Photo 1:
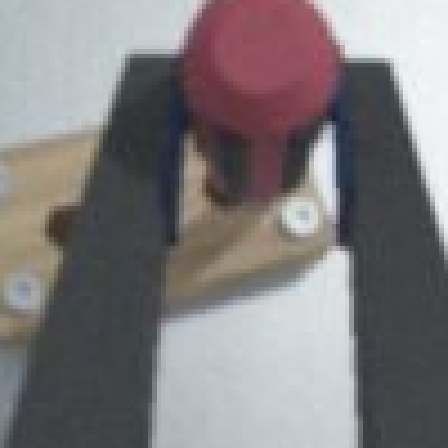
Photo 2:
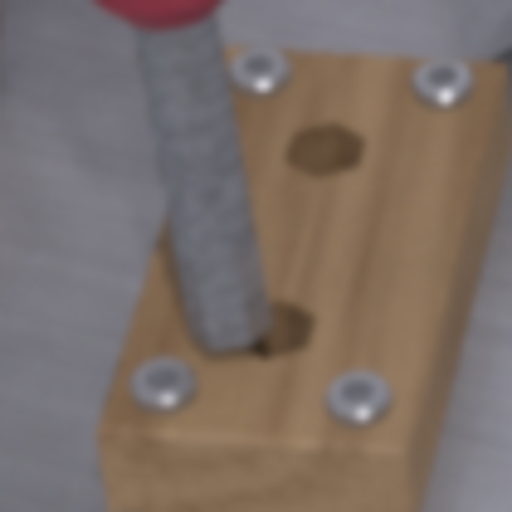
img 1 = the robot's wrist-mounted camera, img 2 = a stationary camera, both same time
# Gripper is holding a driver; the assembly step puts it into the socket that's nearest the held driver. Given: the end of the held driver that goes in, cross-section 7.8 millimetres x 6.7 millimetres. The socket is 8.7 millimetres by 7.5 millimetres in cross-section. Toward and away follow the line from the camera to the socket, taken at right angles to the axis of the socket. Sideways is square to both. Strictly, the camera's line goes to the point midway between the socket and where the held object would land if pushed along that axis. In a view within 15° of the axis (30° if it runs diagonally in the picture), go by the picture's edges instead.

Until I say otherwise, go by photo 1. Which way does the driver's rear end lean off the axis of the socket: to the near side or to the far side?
Near side
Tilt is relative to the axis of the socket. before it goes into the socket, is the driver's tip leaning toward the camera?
no
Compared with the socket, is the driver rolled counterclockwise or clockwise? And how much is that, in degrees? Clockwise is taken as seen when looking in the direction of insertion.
Clockwise, 19 degrees
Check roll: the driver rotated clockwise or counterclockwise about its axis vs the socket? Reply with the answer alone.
Clockwise
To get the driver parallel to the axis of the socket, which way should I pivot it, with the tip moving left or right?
Left
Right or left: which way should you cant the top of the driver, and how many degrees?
Right, 5 degrees
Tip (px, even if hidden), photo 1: (257, 191)
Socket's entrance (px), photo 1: (226, 186)
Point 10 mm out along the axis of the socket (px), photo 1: (237, 165)
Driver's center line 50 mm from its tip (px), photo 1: (258, 128)
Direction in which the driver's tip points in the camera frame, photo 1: [-0.05, 0.27, 0.96]
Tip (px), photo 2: (233, 334)
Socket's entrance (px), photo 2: (274, 329)
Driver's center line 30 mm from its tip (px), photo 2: (179, 47)
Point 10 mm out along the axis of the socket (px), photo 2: (263, 251)
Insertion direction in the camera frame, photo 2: [0.00, 0.71, 0.71]
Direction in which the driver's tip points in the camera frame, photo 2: [0.09, 0.86, 0.51]
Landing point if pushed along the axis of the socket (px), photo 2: (236, 355)
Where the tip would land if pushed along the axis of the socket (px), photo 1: (254, 197)
